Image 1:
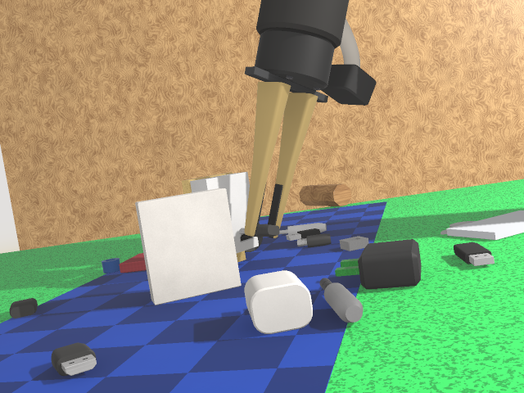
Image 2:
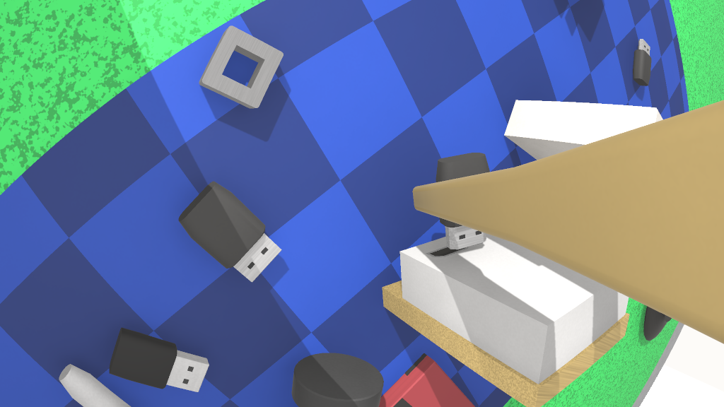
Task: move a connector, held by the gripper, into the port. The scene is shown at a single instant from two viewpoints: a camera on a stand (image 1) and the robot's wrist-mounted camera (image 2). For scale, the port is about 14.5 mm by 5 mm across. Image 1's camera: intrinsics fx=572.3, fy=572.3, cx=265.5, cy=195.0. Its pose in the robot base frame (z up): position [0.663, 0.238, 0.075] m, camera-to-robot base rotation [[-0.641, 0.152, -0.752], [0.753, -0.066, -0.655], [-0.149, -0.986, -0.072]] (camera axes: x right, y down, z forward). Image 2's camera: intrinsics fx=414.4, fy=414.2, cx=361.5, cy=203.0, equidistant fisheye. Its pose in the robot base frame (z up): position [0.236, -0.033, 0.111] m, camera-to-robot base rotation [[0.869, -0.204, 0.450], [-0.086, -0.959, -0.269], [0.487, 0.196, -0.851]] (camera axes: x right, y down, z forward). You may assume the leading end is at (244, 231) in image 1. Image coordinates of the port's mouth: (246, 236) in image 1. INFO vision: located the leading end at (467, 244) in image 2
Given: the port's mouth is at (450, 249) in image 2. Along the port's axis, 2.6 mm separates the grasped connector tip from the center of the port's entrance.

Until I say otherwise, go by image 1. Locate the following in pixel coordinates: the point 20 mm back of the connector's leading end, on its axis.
(263, 230)
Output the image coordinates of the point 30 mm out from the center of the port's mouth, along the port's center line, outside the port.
(273, 235)
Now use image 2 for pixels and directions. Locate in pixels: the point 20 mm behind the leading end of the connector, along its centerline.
(464, 187)
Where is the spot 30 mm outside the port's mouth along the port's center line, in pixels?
(447, 164)
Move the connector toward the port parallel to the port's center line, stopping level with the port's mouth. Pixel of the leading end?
(467, 251)
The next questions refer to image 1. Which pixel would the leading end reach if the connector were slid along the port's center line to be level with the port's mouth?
(242, 231)
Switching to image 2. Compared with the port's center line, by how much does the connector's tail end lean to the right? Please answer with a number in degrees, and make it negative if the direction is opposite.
-3
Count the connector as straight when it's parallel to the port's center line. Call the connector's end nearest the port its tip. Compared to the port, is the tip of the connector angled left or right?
Right.
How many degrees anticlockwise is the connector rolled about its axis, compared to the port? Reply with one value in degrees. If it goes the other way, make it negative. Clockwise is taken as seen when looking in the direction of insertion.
-15
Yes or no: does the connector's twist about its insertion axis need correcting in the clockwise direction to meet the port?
No
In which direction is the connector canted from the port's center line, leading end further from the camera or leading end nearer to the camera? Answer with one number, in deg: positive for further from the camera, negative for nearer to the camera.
2
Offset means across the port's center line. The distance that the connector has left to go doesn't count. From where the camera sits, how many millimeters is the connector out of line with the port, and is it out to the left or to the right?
6 mm, to the right
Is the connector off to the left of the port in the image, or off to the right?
It's off to the right.
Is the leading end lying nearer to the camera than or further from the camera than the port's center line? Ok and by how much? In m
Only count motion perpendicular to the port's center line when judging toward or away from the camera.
0.001 m nearer
